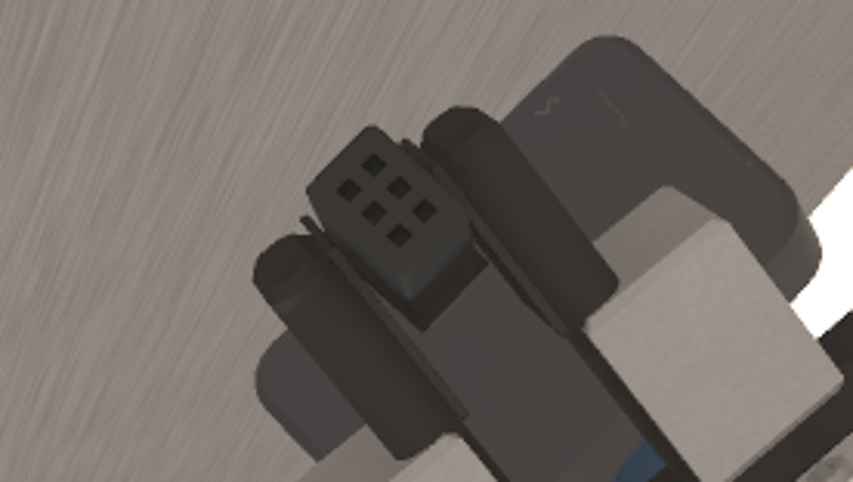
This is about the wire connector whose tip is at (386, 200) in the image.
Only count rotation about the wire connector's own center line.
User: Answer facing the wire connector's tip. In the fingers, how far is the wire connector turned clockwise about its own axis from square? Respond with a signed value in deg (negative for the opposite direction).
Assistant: -8.5
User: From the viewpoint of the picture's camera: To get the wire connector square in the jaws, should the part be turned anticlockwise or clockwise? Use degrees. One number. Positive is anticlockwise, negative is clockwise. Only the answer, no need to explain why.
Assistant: -8.5
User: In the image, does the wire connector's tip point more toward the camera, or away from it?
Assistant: toward
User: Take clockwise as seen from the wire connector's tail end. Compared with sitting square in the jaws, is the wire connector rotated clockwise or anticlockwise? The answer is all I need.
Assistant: clockwise
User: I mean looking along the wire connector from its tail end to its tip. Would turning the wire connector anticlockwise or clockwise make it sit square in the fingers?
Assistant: anticlockwise
